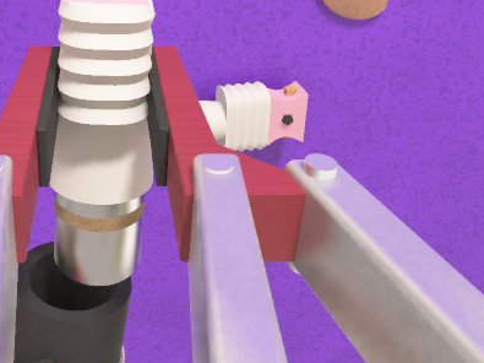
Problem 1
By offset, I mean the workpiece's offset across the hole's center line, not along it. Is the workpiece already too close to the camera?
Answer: Yes
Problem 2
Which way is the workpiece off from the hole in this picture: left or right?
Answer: right
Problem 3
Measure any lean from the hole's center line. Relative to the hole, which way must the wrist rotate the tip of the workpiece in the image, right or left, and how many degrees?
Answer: Left, 5 degrees
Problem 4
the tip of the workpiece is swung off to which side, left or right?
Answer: right
